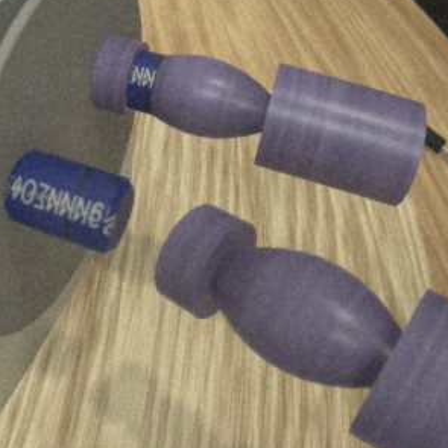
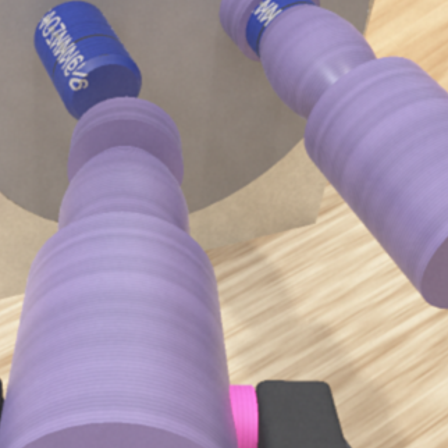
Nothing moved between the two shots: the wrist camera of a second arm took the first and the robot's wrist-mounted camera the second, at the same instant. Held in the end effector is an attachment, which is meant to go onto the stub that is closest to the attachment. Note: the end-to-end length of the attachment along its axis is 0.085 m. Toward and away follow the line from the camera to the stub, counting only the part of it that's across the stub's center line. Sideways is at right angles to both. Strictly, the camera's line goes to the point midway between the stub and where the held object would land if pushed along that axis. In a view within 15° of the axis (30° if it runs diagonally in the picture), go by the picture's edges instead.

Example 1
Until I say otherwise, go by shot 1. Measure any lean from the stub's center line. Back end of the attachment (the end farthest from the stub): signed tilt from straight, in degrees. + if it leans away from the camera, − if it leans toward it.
-23°
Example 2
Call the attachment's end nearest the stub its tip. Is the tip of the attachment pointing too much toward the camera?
No
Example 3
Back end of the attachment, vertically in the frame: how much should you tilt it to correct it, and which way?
9°, up
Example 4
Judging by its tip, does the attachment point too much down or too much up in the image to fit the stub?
up
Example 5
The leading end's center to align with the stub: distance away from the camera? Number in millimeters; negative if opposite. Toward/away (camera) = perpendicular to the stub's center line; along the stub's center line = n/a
-0.8
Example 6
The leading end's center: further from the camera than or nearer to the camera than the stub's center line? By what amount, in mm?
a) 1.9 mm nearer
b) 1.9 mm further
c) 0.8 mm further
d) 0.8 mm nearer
c
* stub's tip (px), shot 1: (122, 218)
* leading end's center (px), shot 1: (188, 250)
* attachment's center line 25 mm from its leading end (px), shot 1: (292, 308)
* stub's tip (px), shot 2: (105, 93)
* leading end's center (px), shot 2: (126, 147)
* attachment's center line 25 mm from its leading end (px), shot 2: (124, 216)
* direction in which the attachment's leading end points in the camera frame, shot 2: [0.03, -0.50, 0.87]
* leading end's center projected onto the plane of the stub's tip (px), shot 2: (99, 102)
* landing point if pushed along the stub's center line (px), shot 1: (120, 227)
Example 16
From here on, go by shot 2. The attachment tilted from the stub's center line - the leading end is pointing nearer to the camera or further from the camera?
further
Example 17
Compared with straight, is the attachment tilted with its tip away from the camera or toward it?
It's tilted with its tip away from the camera.
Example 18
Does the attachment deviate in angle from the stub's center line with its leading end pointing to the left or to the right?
right
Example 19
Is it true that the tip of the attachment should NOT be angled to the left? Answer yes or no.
no
